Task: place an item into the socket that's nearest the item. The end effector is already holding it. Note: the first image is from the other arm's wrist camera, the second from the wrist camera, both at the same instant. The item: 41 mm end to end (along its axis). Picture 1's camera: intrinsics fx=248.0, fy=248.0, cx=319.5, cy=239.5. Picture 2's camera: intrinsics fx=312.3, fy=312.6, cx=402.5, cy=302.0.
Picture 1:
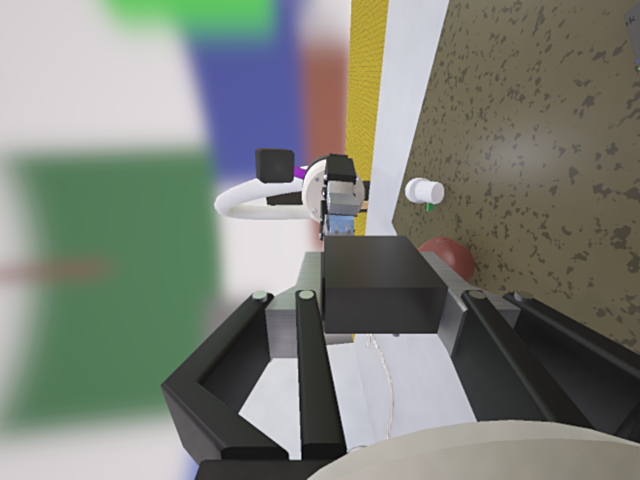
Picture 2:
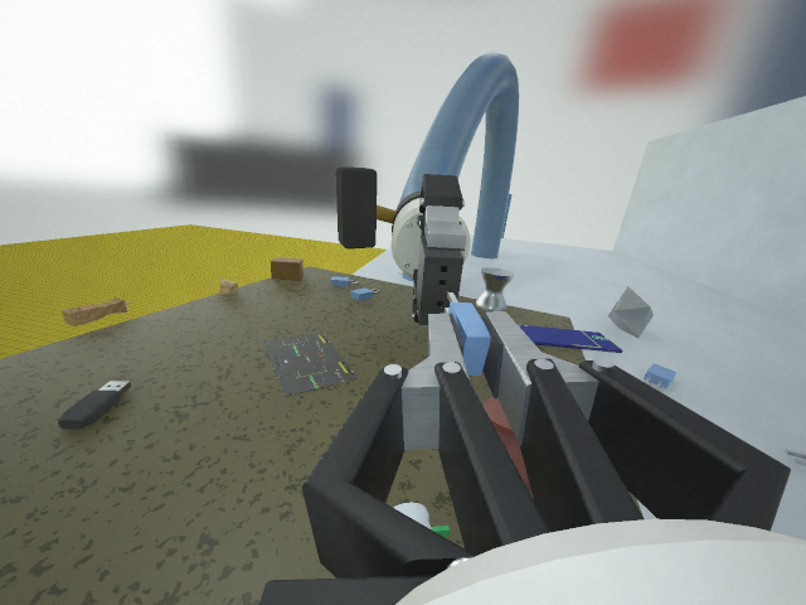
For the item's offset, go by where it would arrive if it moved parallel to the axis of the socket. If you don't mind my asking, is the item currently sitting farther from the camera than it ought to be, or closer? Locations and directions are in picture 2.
farther
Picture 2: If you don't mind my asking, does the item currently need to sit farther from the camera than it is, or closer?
closer
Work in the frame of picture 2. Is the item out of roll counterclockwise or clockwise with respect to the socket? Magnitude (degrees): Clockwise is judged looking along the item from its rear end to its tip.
3° clockwise
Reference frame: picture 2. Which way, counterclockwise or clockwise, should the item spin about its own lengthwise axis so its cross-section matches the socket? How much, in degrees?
3° counterclockwise
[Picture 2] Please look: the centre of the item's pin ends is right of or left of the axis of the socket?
left
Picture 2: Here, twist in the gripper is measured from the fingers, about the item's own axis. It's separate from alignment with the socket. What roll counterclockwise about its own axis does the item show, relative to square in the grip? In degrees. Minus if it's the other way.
-8
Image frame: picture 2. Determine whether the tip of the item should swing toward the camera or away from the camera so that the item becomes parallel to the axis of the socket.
away
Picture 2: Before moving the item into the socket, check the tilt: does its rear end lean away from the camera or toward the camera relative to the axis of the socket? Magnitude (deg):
5° away
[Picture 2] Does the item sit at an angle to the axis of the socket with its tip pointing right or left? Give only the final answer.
left
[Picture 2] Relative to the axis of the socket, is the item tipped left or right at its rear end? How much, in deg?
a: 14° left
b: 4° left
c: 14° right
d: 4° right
d
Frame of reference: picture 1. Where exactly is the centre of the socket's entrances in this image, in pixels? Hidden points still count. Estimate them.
(344, 254)
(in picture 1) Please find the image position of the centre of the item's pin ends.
(342, 232)
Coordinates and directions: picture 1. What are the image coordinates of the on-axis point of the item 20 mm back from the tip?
(341, 224)
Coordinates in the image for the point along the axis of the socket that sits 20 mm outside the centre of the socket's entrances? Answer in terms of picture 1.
(341, 239)
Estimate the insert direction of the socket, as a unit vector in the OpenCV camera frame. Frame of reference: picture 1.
[0.00, 0.40, -0.92]
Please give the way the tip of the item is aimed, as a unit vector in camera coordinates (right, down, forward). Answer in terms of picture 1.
[-0.04, 0.30, -0.95]
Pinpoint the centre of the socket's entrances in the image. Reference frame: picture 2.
(443, 276)
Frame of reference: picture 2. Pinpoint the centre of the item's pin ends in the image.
(448, 302)
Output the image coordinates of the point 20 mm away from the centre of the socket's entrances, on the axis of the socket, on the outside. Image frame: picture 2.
(448, 290)
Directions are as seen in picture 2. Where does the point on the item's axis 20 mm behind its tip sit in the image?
(459, 325)
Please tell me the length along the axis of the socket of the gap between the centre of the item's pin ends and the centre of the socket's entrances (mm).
29.6
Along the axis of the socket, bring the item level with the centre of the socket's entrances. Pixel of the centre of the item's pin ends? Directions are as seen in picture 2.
(441, 279)
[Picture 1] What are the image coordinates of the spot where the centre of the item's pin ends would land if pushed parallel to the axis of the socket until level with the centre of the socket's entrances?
(347, 252)
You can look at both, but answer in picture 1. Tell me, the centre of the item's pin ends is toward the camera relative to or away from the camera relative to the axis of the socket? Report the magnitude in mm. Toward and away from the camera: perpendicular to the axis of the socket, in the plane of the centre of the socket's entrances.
0.4 mm toward
